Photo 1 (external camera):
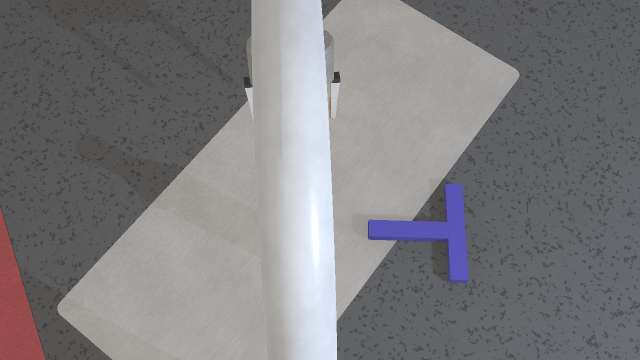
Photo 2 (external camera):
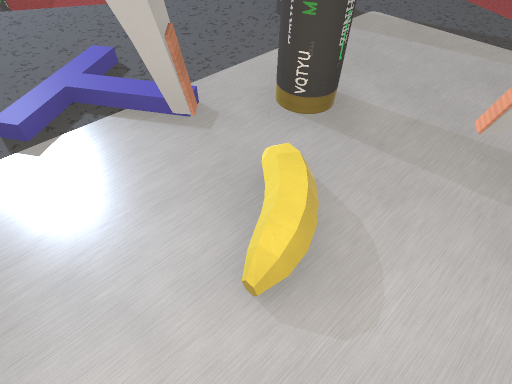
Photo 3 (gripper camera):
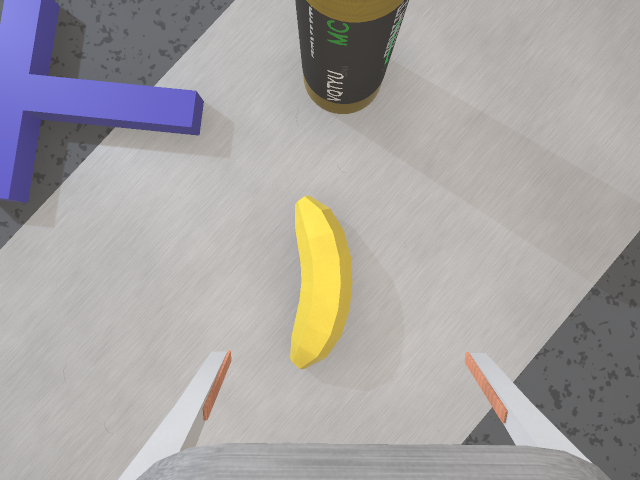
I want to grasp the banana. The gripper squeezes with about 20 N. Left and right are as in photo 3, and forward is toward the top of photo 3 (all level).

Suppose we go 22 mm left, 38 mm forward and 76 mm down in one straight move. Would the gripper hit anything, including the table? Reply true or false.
false
